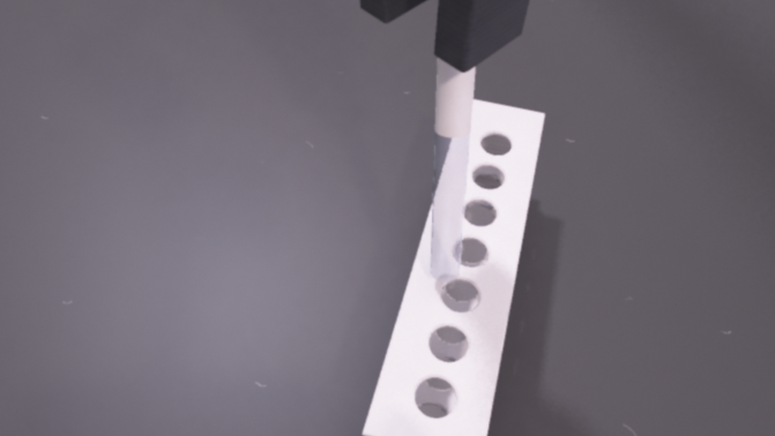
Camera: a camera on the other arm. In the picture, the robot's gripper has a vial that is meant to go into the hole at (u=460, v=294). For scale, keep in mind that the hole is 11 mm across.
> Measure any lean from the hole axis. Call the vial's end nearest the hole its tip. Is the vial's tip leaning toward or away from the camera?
It's leaning toward the camera.

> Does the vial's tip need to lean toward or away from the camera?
It needs to lean away from the camera.

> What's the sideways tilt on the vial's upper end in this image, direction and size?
Left, 6°

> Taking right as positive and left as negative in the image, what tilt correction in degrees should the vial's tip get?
-6°

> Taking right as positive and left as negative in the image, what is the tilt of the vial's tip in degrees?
6°

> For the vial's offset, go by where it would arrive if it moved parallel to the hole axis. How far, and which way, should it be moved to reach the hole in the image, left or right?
6 mm right

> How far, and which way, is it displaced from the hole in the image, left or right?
6 mm left

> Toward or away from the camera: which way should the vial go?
Toward the camera

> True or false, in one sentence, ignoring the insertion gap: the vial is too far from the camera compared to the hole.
True, it is too far from the camera.
